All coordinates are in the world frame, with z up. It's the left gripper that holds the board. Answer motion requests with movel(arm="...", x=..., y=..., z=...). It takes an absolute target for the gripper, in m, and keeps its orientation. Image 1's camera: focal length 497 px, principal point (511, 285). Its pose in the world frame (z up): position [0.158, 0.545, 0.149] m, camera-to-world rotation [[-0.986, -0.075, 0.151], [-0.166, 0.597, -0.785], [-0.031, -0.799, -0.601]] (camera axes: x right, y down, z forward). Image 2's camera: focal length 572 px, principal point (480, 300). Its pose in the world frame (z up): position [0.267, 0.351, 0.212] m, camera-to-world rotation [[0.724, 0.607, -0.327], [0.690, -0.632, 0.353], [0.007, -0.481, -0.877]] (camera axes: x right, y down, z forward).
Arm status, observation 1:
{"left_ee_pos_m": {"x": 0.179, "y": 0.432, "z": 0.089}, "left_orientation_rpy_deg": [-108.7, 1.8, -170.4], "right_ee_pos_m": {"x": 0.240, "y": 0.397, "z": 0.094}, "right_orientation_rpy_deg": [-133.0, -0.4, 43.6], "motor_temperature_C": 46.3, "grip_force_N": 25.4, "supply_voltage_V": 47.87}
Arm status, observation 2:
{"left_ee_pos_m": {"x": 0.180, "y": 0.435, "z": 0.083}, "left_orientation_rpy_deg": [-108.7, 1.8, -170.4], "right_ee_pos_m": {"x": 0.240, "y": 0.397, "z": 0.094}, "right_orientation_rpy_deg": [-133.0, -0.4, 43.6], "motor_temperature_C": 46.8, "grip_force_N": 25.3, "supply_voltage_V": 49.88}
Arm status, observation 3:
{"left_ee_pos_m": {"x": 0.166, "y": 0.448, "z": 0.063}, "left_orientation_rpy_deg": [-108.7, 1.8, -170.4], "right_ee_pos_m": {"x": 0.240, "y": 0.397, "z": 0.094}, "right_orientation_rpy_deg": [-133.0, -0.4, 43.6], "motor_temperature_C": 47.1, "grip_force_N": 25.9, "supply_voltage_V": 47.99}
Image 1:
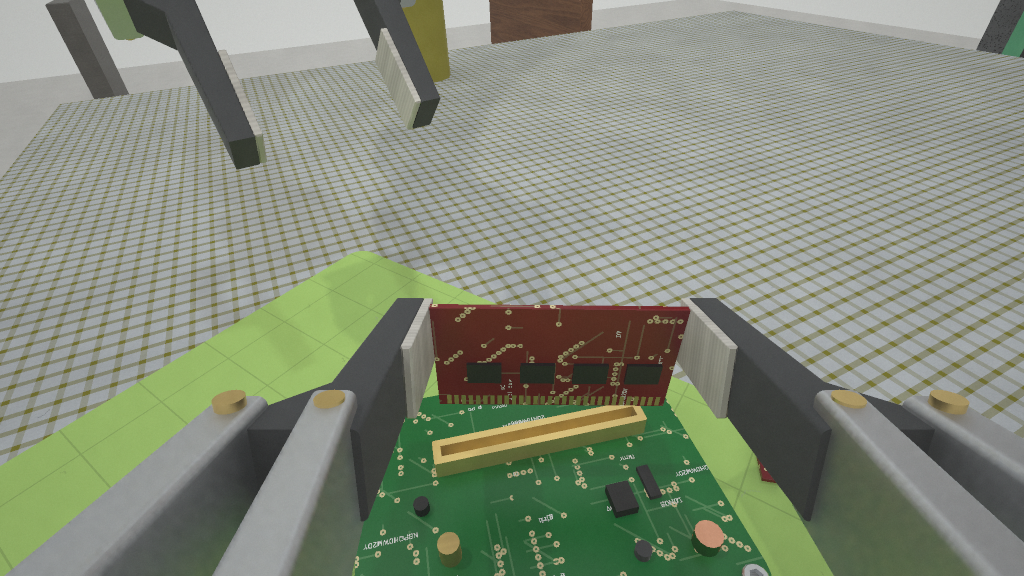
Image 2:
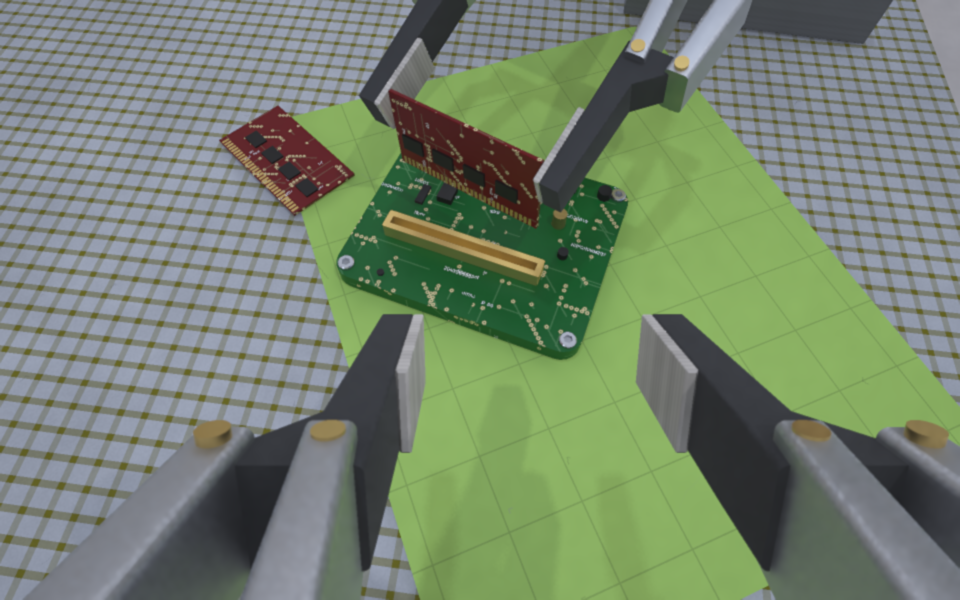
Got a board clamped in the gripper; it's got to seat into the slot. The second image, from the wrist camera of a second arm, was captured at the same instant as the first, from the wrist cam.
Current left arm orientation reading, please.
[-108.7, 1.8, -170.4]
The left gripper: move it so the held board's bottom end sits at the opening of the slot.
movel(arm="left", x=0.170, y=0.441, z=0.040)
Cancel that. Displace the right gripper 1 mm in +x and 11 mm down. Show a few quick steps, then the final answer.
Now at {"x": 0.240, "y": 0.397, "z": 0.094}
Move by {"x": 0.001, "y": 0.000, "z": -0.011}
x: 0.240 + 0.001 = 0.241
y: 0.397 + 0.000 = 0.397
z: 0.094 - 0.011 = 0.083
Answer: movel(arm="right", x=0.241, y=0.397, z=0.083)
